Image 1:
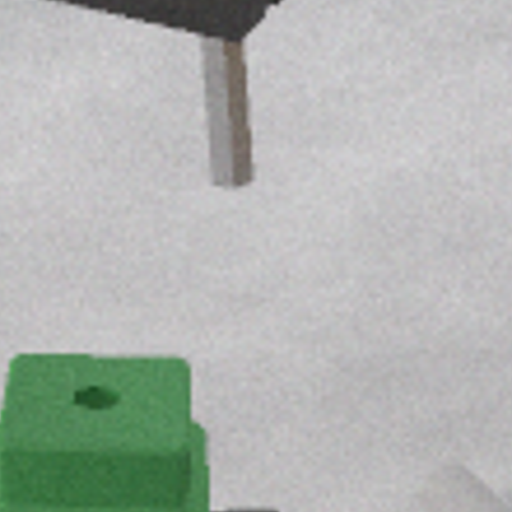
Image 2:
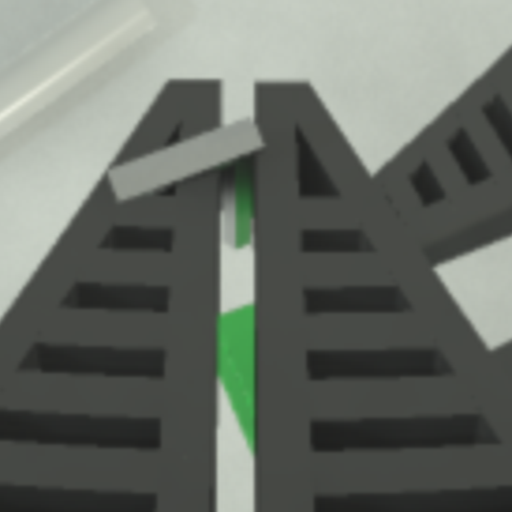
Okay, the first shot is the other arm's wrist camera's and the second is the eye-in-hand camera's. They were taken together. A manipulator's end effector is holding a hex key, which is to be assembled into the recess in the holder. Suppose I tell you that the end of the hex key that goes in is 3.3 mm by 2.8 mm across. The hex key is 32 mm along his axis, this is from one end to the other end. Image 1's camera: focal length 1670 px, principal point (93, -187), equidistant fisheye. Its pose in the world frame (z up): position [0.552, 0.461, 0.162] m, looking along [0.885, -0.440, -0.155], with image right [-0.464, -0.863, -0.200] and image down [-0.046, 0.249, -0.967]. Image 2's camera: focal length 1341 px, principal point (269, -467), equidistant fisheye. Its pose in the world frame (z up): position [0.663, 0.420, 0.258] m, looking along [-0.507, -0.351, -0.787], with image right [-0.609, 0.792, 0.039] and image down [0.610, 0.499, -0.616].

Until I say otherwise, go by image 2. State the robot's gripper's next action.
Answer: Swing the hex key's tail end 3° to the left and 5° further from the camera, pivoting on its tip. Twist it 2° clockwise, as seen from its tail end. Move the hex key 4.3 mm to the right and 8.3 mm nearer to the camera. Then slide it straight in.
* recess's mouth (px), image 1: (96, 397)
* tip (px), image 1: (232, 180)
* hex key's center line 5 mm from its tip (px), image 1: (227, 113)
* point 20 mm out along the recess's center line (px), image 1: (99, 138)
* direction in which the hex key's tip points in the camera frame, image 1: [0.09, 0.98, 0.19]
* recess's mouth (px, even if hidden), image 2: (293, 345)
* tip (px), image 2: (237, 235)
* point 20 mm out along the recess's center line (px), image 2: (289, 295)
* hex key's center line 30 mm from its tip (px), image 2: (237, 144)
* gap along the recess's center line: 16.2 mm
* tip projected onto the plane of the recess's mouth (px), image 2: (245, 282)
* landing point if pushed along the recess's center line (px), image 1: (224, 386)
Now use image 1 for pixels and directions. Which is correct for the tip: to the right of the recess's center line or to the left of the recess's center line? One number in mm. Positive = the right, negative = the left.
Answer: 9.1
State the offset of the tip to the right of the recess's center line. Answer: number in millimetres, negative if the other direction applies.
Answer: 9.1
